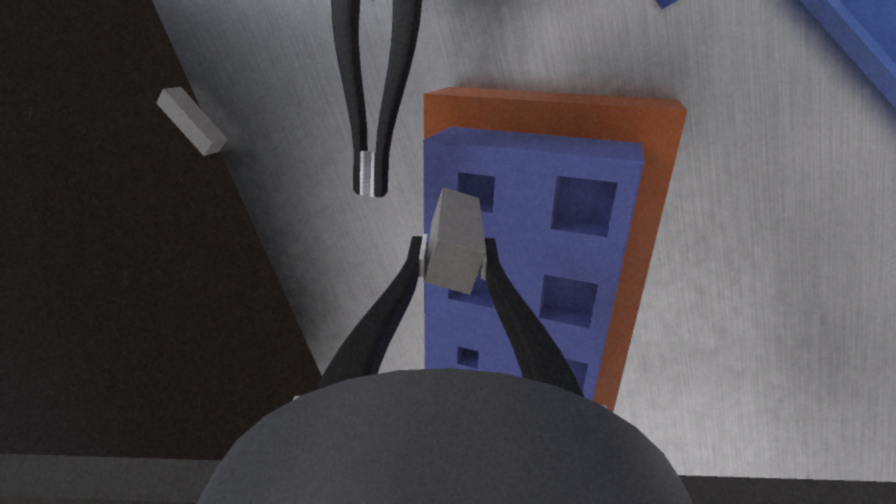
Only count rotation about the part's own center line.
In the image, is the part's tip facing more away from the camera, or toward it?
Away

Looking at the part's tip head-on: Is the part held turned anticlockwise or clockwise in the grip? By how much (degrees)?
Anticlockwise, 16 degrees

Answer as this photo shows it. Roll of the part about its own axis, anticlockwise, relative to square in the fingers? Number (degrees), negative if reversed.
-16

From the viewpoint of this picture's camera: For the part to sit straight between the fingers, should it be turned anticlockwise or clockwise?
Anticlockwise

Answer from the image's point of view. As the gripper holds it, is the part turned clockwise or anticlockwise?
Clockwise
